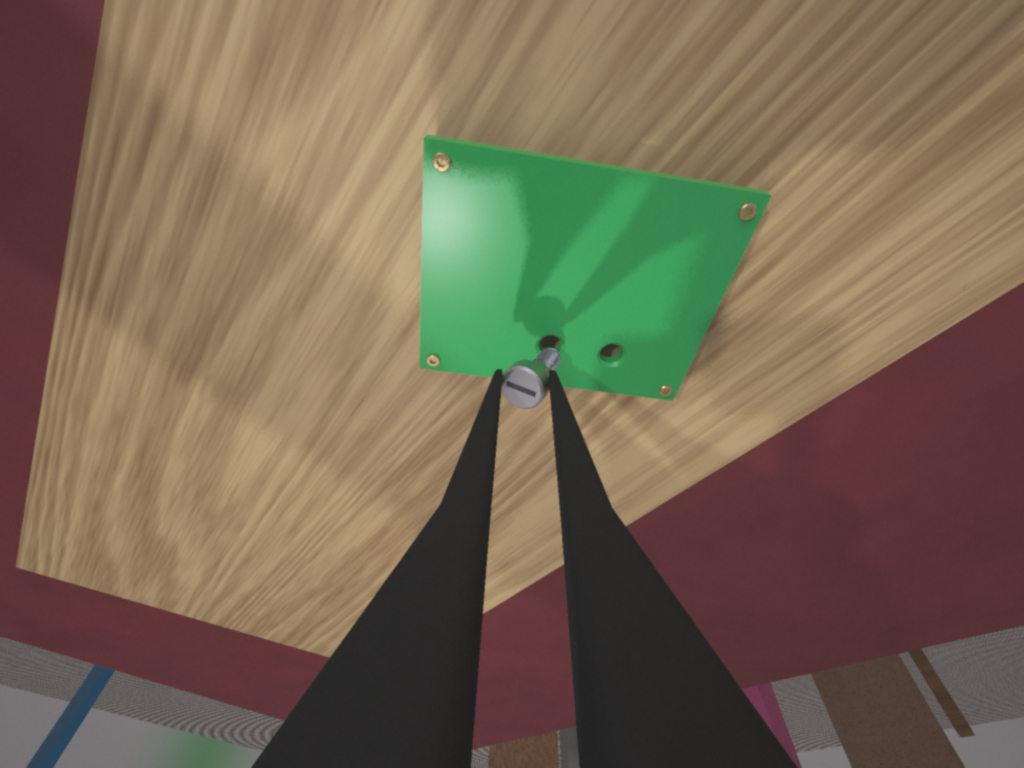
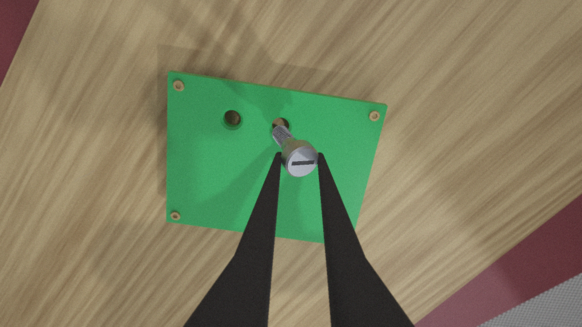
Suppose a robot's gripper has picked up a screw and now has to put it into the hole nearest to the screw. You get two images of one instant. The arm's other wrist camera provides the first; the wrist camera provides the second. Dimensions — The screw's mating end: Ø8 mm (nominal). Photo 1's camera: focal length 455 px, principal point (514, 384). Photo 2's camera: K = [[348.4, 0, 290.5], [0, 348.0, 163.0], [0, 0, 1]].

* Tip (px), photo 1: (551, 357)
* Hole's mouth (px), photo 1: (550, 347)
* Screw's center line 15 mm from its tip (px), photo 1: (536, 373)
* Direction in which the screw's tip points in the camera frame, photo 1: [0.41, -0.41, 0.81]
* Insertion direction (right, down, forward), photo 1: [0.02, -0.62, 0.78]
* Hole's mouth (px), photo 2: (280, 126)
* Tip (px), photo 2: (279, 132)
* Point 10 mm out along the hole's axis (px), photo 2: (279, 133)
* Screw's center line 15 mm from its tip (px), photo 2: (291, 147)
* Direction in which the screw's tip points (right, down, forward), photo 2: [-0.38, -0.53, 0.76]
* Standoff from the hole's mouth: 7.4 mm
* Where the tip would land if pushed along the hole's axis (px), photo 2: (280, 127)
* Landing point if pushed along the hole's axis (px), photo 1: (550, 346)
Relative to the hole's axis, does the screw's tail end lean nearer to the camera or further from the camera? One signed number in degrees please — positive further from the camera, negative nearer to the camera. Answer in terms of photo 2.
+8
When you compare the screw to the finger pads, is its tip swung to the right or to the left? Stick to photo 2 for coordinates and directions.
Left
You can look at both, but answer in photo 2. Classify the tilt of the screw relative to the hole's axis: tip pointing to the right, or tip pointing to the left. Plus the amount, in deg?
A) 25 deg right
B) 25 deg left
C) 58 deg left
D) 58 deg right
B
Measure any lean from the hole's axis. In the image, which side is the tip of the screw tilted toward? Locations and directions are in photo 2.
Left
